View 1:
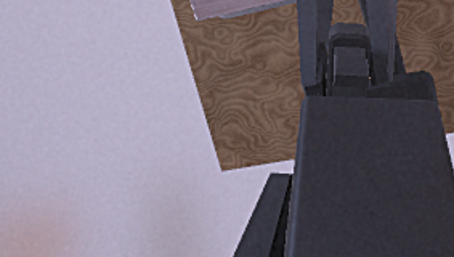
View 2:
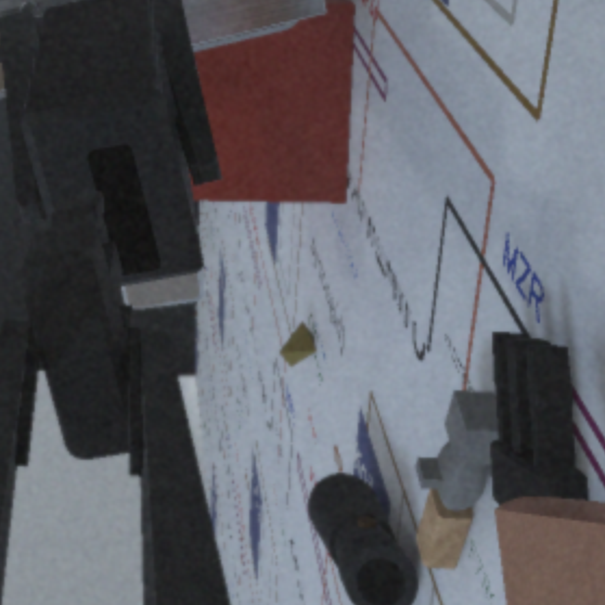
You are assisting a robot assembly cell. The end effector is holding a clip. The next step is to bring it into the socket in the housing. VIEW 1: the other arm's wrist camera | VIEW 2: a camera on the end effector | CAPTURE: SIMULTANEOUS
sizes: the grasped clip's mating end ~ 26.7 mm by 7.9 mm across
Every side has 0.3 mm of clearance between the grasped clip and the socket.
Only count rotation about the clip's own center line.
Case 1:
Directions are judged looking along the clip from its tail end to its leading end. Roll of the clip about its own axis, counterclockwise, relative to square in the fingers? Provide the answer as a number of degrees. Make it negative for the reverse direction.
17
